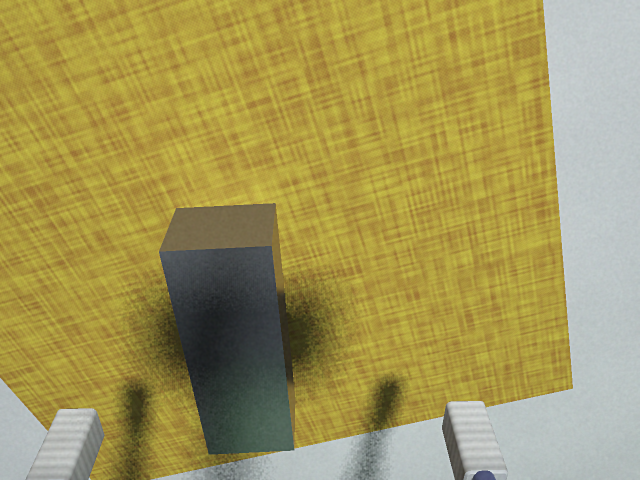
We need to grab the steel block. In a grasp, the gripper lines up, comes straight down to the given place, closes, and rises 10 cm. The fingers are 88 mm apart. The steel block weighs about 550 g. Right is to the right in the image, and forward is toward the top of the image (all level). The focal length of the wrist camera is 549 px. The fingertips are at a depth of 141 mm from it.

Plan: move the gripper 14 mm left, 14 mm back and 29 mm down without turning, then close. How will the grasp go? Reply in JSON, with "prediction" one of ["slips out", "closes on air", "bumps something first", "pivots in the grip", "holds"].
{"prediction": "closes on air"}

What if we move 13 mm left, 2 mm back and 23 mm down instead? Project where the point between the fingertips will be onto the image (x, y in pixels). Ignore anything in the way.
(231, 361)

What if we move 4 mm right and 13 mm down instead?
(291, 381)

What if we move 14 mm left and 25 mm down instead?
(231, 349)

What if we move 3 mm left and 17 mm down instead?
(264, 371)
